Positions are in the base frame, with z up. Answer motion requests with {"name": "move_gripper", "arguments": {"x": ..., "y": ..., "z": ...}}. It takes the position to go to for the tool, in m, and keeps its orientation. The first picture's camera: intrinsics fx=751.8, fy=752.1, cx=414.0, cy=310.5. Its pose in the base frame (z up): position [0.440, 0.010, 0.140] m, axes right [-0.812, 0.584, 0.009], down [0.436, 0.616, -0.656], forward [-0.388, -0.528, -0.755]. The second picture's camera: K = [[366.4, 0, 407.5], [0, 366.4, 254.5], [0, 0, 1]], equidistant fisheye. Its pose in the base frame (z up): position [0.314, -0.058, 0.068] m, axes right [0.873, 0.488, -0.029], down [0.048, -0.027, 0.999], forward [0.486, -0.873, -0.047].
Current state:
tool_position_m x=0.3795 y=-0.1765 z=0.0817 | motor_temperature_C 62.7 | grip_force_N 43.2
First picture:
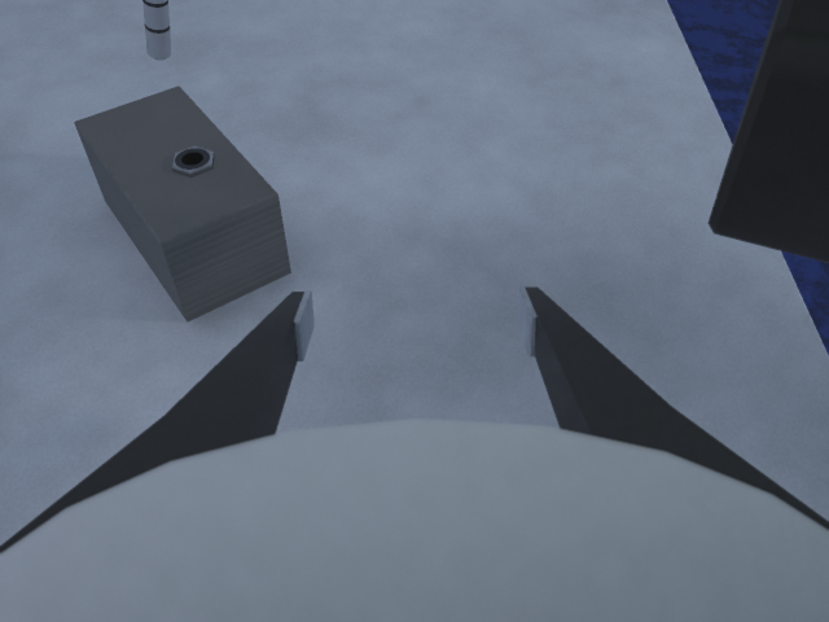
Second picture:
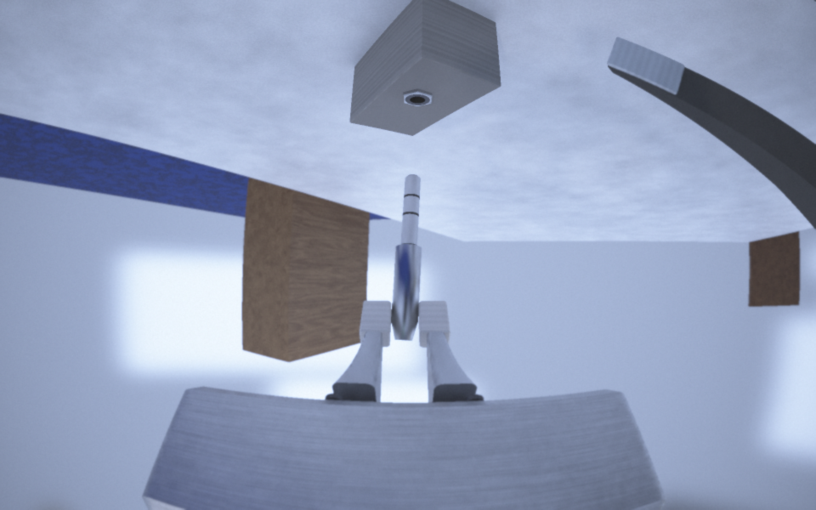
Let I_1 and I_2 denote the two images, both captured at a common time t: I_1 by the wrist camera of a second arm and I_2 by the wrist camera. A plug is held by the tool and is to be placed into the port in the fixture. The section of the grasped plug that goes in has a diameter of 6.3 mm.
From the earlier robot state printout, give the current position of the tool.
x=0.3795 y=-0.1765 z=0.0817
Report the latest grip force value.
43.2 N
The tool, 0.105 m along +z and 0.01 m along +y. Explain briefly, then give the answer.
Now at x=0.3795 y=-0.1765 z=0.0817
Move by x=0.0000 y=0.0100 z=0.1050
x: 0.3795 + 0.0000 = 0.3795
y: -0.1765 + 0.0100 = -0.1665
z: 0.0817 + 0.1050 = 0.1867
Answer: {"name": "move_gripper", "arguments": {"x": 0.3795, "y": -0.1665, "z": 0.1867}}
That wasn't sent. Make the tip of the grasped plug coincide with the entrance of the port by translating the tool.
{"name": "move_gripper", "arguments": {"x": 0.3789, "y": -0.1733, "z": 0.0483}}
